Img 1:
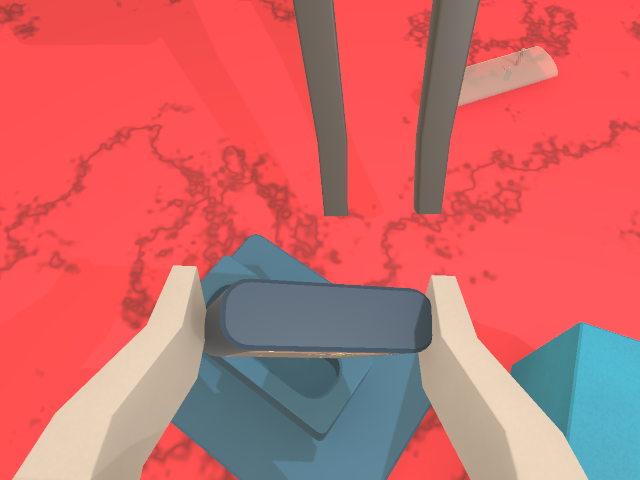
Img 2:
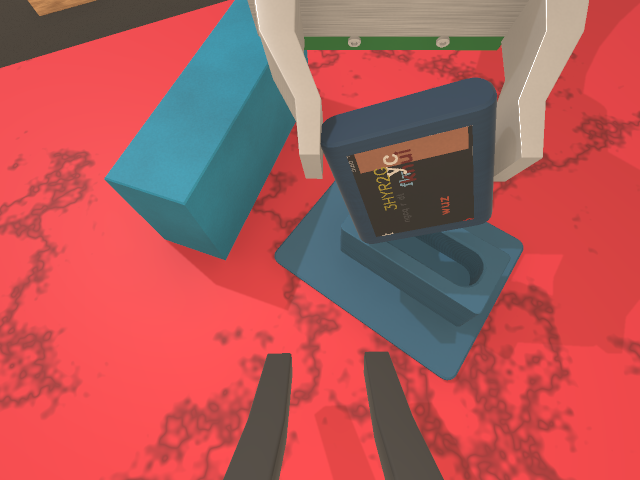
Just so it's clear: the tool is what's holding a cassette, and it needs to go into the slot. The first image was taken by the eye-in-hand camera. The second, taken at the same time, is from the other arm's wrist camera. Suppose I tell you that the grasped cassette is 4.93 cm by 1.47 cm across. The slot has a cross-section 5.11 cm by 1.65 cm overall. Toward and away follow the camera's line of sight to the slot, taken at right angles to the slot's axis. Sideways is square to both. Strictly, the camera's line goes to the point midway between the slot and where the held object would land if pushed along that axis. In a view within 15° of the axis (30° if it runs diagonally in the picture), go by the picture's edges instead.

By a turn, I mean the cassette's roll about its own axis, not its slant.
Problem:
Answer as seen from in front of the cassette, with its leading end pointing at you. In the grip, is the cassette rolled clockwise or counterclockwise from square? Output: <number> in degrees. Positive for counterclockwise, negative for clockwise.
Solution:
-2
